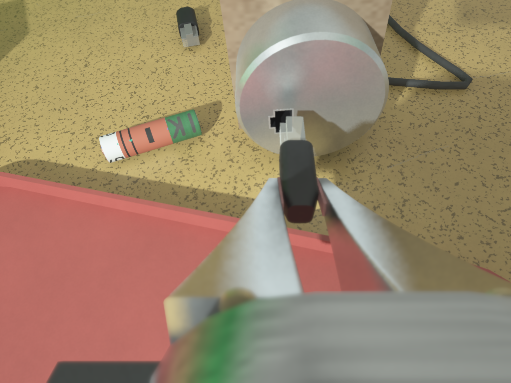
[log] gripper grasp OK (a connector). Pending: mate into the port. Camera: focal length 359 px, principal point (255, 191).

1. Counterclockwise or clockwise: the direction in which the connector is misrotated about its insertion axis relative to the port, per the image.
clockwise

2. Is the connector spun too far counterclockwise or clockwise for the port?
Clockwise

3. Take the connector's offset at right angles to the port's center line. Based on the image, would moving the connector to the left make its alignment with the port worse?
No

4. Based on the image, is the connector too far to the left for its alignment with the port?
No

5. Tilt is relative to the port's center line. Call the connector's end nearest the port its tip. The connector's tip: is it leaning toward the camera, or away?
away

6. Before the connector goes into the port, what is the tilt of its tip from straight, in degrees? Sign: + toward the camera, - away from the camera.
-2.8°

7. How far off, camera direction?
4.9 mm too close to the camera.

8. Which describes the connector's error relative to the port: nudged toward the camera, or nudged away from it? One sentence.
It's nudged toward the camera.

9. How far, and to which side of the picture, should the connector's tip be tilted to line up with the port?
1.6° to the left

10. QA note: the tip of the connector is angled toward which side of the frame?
Right
